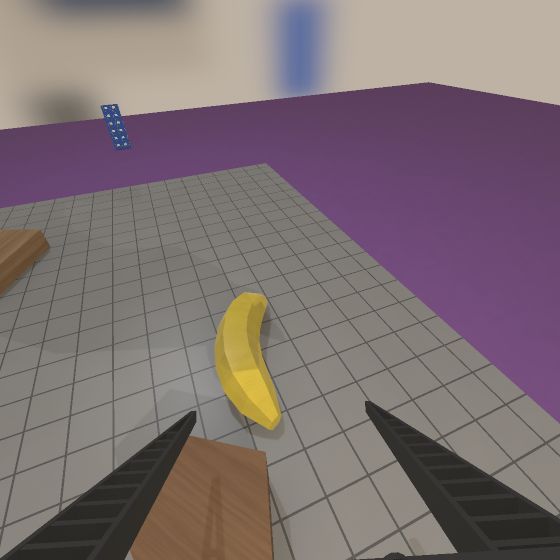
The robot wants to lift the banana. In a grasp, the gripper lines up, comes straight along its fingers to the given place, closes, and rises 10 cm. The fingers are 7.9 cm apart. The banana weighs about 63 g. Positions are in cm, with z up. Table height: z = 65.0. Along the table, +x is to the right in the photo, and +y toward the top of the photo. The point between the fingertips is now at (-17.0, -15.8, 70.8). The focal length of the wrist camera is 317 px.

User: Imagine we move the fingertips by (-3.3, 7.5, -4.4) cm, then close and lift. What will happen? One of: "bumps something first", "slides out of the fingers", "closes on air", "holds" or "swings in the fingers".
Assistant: holds

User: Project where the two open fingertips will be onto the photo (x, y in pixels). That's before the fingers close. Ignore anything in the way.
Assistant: (184, 348) and (290, 342)

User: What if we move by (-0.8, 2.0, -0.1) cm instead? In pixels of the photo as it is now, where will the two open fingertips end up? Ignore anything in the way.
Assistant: (188, 380) and (340, 371)

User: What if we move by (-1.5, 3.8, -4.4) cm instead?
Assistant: (199, 393) and (320, 387)

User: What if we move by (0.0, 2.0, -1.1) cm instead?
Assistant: (208, 391) and (354, 383)

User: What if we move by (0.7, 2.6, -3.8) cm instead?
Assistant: (229, 405) and (359, 397)
